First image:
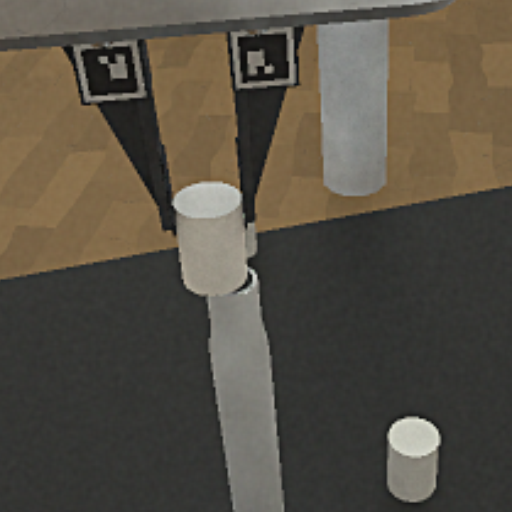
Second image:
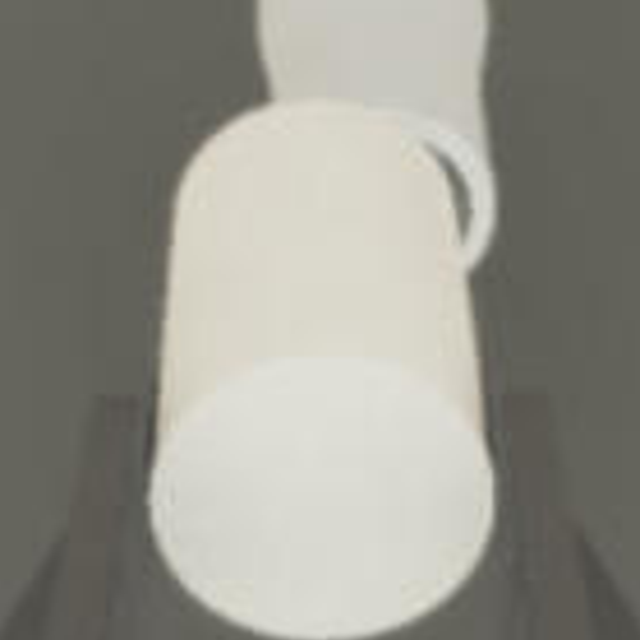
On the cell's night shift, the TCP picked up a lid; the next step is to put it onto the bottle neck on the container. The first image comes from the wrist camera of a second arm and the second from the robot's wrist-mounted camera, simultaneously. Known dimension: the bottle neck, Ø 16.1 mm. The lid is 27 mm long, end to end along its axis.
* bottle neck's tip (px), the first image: [231, 279]
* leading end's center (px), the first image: [215, 276]
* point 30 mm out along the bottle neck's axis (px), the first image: [221, 196]
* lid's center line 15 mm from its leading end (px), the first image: [211, 235]
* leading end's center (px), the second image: [315, 221]
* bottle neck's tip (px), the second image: [380, 212]
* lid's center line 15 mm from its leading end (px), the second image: [318, 359]
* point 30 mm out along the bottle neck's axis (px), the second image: [393, 522]
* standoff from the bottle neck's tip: 1 mm
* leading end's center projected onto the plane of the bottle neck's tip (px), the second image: [315, 208]
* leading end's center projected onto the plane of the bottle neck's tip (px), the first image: [215, 280]
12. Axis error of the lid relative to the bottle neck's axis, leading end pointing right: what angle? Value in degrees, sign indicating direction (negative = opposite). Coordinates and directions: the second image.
-1
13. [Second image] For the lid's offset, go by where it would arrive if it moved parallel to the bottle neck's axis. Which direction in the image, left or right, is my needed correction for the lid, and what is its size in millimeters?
Right, 5 mm
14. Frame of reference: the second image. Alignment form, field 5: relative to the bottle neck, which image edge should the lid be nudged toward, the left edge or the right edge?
Right edge
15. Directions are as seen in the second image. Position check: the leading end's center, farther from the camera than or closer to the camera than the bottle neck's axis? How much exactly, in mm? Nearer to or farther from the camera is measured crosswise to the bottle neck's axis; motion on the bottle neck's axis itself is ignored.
0 mm
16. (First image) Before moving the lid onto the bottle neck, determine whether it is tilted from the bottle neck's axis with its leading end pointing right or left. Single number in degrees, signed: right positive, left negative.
-1
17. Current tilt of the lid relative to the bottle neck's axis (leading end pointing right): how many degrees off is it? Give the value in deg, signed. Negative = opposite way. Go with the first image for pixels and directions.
-1
